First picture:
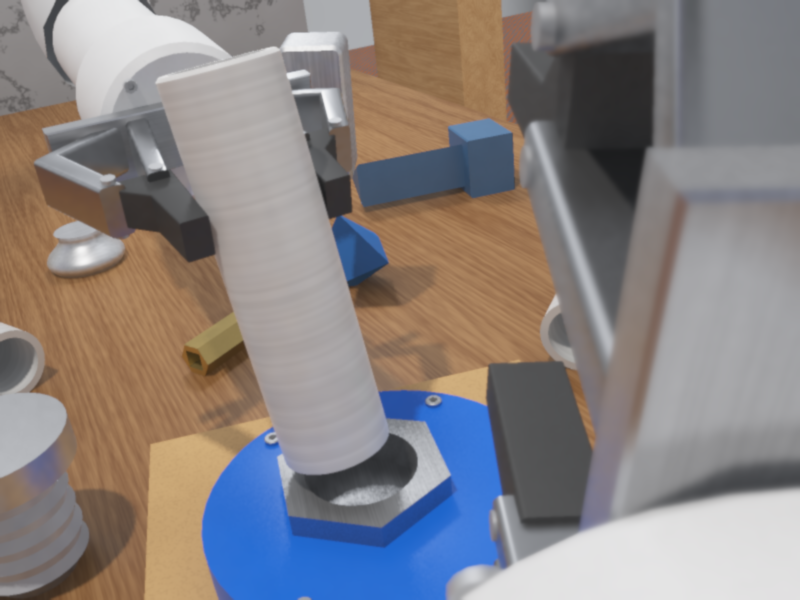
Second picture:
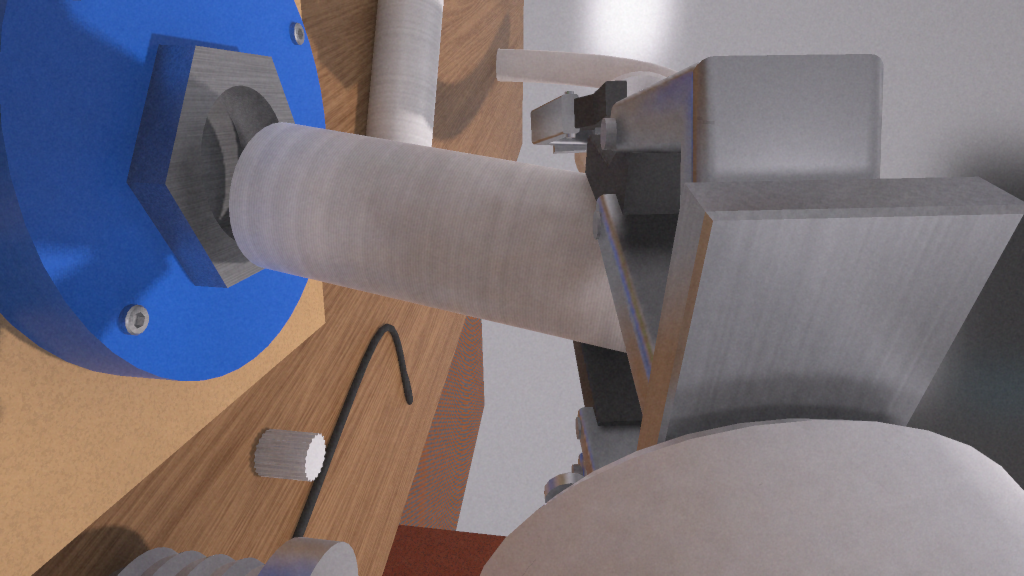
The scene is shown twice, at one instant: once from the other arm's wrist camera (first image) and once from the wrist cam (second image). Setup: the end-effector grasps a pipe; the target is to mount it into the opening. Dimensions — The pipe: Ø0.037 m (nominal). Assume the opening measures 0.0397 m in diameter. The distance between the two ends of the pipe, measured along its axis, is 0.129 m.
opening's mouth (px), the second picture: (250, 167)
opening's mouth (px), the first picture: (361, 465)
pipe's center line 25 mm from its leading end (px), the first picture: (316, 379)
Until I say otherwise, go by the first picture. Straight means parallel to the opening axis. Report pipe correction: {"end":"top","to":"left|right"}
{"end":"top","to":"right"}
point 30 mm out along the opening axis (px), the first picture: (349, 394)
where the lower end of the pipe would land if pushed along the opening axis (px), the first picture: (340, 464)
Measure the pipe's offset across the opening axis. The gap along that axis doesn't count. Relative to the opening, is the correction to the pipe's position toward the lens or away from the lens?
Toward the lens
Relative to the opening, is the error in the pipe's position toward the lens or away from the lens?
Away from the lens
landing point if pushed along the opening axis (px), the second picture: (246, 195)
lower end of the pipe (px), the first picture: (336, 442)
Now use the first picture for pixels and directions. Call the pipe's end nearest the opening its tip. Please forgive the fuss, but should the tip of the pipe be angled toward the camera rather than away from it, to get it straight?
No
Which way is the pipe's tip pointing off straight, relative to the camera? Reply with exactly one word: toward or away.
toward
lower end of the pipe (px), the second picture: (281, 197)
